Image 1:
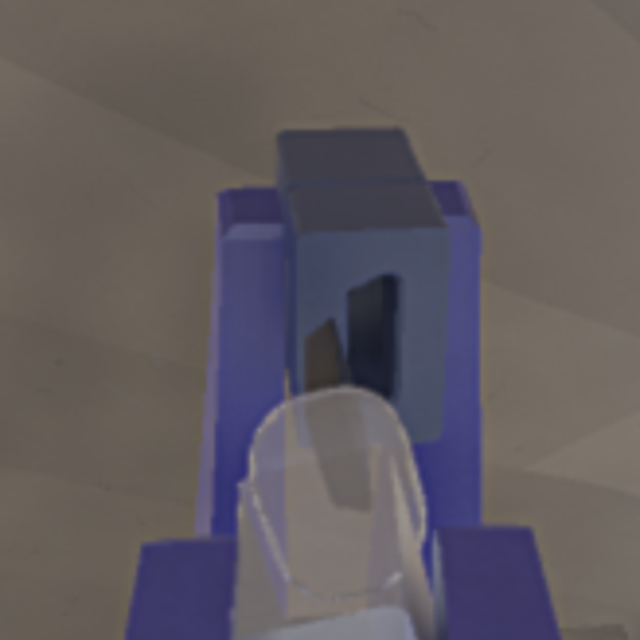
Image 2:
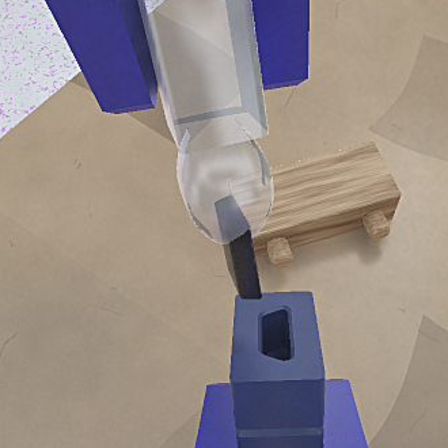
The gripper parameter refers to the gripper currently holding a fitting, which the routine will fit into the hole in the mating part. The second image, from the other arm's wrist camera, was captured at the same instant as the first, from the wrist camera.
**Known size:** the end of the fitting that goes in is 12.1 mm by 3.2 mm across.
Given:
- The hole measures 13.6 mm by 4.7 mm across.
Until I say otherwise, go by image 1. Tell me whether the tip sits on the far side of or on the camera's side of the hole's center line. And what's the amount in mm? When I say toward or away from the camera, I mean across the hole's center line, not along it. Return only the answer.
2.8 mm to the camera's side

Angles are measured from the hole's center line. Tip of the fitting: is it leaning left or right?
Right.

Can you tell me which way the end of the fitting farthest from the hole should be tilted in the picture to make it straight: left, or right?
Right

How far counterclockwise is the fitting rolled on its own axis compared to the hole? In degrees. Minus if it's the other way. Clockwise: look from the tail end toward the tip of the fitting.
+15

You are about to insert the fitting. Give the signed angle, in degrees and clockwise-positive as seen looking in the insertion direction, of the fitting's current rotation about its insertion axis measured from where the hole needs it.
-15°

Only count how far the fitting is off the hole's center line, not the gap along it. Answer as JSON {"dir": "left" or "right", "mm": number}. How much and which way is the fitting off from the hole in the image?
{"dir": "left", "mm": 4.2}

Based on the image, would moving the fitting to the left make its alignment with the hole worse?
Yes

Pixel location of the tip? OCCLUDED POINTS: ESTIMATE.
[333, 376]

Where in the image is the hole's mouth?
[372, 341]

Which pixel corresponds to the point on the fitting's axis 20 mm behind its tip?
[339, 513]

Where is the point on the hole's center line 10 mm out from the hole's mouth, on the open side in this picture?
[387, 397]

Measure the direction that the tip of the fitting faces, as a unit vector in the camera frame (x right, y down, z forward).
[-0.03, -0.46, 0.89]

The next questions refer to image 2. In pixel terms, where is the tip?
[243, 282]

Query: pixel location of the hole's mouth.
[275, 331]

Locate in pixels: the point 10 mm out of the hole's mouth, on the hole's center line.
[273, 280]

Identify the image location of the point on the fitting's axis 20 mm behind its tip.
[220, 162]

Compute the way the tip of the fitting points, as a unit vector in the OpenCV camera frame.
[0.14, 0.82, 0.55]

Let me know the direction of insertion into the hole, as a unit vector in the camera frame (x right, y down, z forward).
[0.05, 0.83, 0.55]

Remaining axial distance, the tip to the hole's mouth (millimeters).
8.9 mm

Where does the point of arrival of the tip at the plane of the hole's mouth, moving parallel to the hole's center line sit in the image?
[247, 326]

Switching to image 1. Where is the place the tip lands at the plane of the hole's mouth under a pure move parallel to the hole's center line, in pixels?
[322, 328]

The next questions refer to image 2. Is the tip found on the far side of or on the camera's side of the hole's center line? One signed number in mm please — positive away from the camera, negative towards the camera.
+1.9
